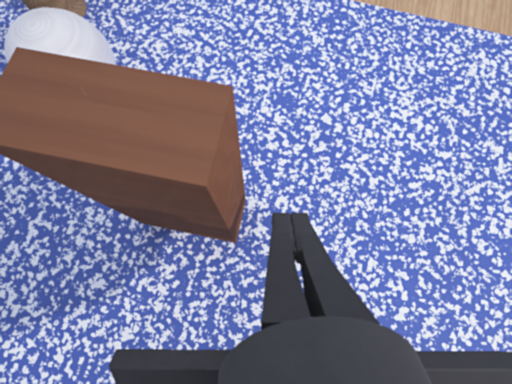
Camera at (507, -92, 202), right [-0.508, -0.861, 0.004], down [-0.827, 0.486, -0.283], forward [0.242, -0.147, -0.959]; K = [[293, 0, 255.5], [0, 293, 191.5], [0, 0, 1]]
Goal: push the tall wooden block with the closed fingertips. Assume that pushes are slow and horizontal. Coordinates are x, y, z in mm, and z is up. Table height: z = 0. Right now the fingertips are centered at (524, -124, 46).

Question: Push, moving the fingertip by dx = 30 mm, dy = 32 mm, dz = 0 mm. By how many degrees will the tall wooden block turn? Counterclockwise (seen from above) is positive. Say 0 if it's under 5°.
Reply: 0

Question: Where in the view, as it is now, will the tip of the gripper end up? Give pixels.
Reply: (210, 200)

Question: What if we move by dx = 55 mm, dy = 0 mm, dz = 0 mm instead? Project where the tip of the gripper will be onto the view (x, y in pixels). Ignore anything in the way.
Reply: (239, 138)

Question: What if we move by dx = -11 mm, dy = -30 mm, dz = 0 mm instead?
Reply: (347, 208)

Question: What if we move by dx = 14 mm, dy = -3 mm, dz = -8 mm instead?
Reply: (279, 197)
